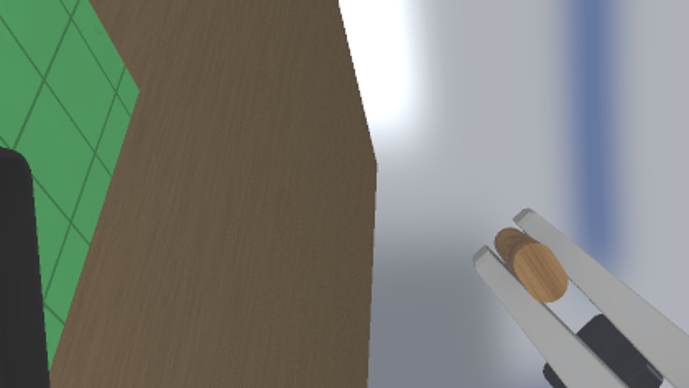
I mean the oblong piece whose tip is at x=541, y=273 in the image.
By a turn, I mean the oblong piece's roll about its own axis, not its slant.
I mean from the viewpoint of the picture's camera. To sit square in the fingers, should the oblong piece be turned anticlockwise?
Yes

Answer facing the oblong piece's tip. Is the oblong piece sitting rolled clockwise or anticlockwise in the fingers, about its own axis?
Clockwise

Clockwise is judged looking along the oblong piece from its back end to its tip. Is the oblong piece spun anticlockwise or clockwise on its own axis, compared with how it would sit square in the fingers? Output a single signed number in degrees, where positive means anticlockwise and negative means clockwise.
11

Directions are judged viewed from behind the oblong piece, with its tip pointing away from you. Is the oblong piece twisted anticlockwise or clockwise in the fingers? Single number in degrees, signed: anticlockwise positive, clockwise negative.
11
